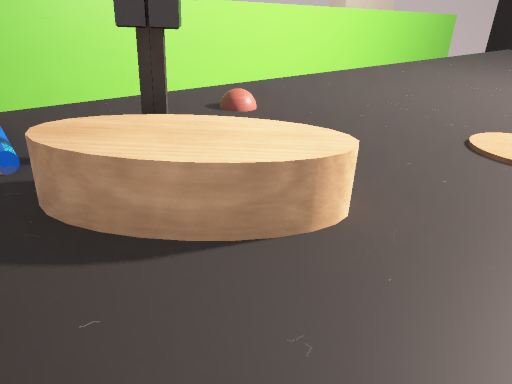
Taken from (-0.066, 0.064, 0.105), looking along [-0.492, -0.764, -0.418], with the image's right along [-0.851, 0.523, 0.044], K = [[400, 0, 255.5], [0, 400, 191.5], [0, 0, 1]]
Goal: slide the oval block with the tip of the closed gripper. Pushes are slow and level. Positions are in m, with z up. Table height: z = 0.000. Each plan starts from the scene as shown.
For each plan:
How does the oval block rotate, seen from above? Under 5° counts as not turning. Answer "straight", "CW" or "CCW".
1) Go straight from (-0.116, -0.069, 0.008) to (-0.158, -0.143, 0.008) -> straight
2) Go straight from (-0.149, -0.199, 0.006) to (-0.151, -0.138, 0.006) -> straight
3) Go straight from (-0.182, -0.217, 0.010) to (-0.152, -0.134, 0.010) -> straight
